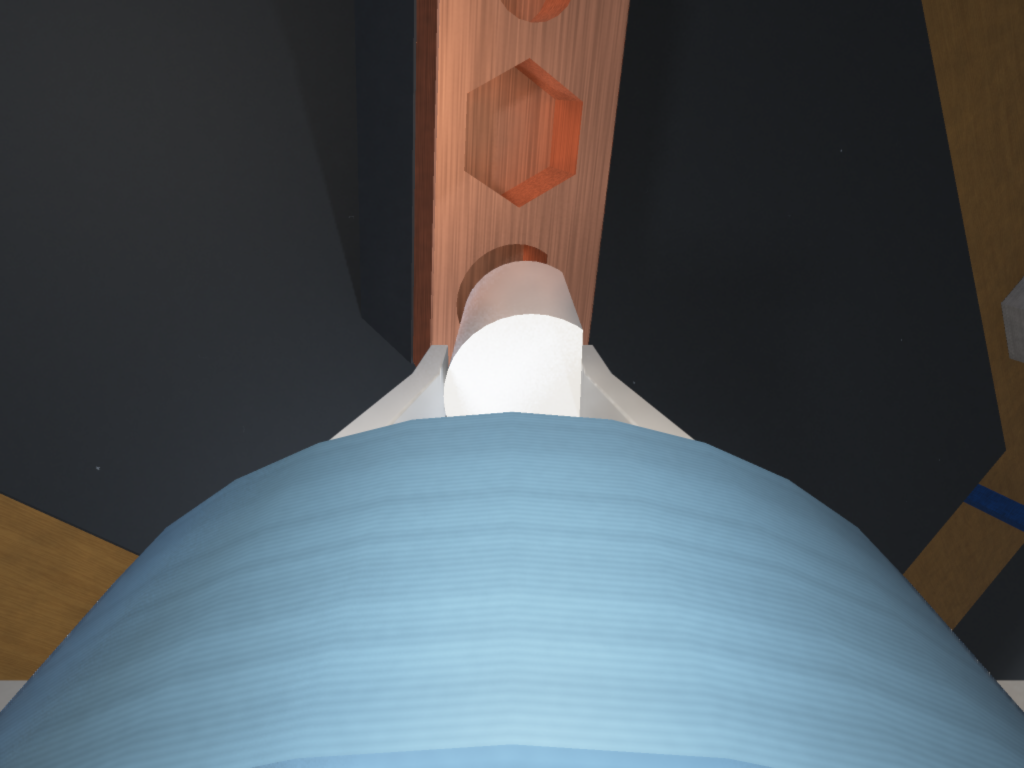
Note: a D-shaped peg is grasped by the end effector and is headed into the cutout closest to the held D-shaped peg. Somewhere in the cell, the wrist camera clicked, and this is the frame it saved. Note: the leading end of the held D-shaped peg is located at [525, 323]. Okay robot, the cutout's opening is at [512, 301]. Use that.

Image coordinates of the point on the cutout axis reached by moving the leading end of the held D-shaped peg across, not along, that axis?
[538, 324]
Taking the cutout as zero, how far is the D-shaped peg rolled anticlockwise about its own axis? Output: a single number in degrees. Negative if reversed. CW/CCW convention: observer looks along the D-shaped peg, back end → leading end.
3
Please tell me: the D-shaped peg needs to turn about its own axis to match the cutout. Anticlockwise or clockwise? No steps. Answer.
clockwise
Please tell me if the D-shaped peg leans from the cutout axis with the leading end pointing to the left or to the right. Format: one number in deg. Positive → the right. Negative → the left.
20
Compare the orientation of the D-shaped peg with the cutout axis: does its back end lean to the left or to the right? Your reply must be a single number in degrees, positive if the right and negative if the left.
-20
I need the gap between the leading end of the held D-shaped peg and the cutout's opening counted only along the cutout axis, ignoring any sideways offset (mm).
26.1 mm
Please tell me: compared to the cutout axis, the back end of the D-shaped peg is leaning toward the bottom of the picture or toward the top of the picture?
up
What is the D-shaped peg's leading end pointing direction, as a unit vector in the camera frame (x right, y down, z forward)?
[0.00, -0.35, 0.94]
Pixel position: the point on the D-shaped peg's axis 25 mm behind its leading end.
[526, 345]
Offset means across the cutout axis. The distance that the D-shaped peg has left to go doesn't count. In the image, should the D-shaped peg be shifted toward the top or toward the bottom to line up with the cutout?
Toward the bottom
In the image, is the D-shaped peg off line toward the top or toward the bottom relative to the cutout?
Toward the top
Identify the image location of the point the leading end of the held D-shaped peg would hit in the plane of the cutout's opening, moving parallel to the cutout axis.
[500, 300]
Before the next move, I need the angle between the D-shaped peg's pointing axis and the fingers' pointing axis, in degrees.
0 degrees
